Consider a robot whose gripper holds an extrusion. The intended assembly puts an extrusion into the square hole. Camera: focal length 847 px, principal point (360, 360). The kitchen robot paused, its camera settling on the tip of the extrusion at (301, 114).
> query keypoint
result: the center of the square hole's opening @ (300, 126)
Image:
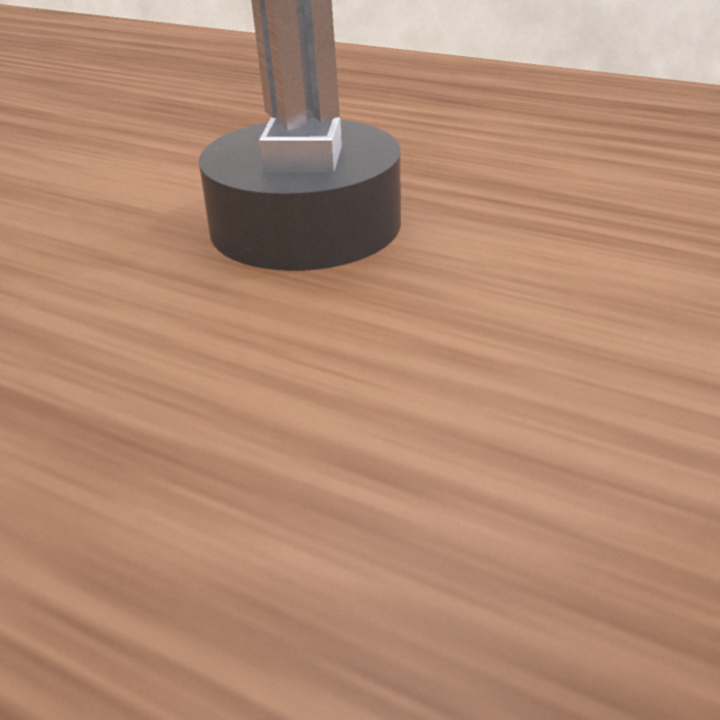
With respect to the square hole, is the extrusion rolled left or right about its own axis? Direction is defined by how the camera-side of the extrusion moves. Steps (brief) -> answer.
Across its tip, its midline runs from (275, 120) to (327, 108)
Matched to the square hole, that would run from (274, 114) to (330, 114)
So it's rolled about 33° right
=> right
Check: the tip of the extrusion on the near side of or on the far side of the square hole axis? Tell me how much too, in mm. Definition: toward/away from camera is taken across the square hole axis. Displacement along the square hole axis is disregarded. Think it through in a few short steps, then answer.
Tip at (301, 114), square hole at (300, 126)
Gap along the axis ≈ 2.3 mm
Pushed straight in, it lands at (302, 121)
Its miss has a component of 4.9 px to the far side
Scale that way ≈ 0.96 px/mm
Offset = 4.9 / 0.96 = 5.1 mm
=> far side, 5.1 mm
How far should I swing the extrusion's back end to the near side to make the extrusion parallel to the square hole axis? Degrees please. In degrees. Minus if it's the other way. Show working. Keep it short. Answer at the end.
Tip at (301, 114)
30 mm back along its center line: (293, 27)
If it were straight, that would be at (295, 25)
The difference has a component of 1.2 px to the near side
At about 0.74 px/mm, that's 1.2 / 0.74 = 1.6 mm
Its back end leans asin(1.6 / 30) = 3° that way, so its tip points to the far side
=> -3
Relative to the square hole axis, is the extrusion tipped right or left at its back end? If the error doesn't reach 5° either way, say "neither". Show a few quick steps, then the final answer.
Tip at (301, 114)
30 mm back along its center line: (293, 27)
If it were straight, that would be at (295, 25)
The difference has a component of 1.9 px left
At about 3.02 px/mm, that's 1.9 / 3.02 = 0.6 mm
Its back end leans asin(0.6 / 30) = 1° that way, so its tip points right
=> neither
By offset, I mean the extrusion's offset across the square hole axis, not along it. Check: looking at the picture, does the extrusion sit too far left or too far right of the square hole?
Too far right
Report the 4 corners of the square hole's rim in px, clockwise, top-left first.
(276, 116), (334, 115), (327, 136), (265, 136)
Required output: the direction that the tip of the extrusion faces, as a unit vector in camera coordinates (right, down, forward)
[0.05, 0.79, 0.61]
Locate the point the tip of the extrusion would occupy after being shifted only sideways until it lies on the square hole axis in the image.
(300, 119)
